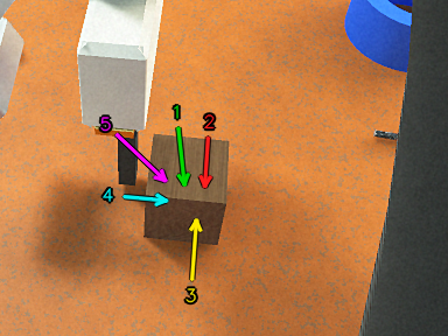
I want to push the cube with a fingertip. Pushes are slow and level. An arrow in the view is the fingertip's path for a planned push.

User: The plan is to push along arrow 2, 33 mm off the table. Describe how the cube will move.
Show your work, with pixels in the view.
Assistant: The push goes from (208, 137) to (204, 186).
In the view, it goes mostly down.
The center of mass is at (185, 189). Projected to the push's height, it's at (186, 183).
The push's line passes right of the center of mass.
Pushing down, right of the center of mass, turns it clockwise.
Answer: It slides, and turns clockwise by about 20° (seen from above).
